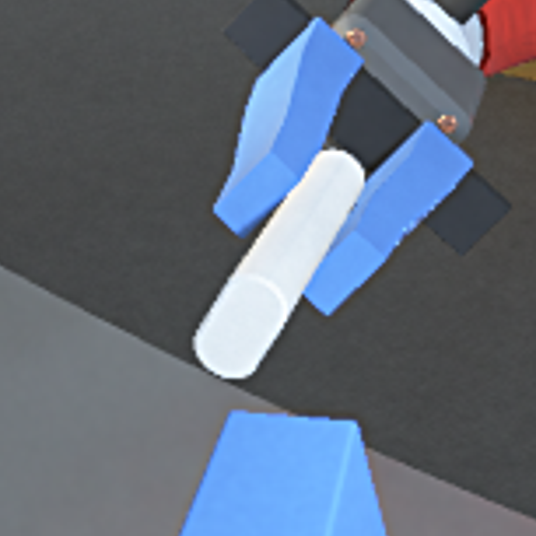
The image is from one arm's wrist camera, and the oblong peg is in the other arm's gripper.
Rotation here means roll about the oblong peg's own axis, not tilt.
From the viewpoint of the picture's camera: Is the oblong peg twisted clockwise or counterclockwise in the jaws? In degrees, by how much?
counterclockwise, 11°
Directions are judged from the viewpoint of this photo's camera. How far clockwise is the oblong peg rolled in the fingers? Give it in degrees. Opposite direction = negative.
-11
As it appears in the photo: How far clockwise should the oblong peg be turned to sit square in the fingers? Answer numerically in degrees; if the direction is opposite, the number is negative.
11
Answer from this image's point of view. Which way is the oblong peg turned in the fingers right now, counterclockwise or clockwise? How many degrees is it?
counterclockwise, 11°
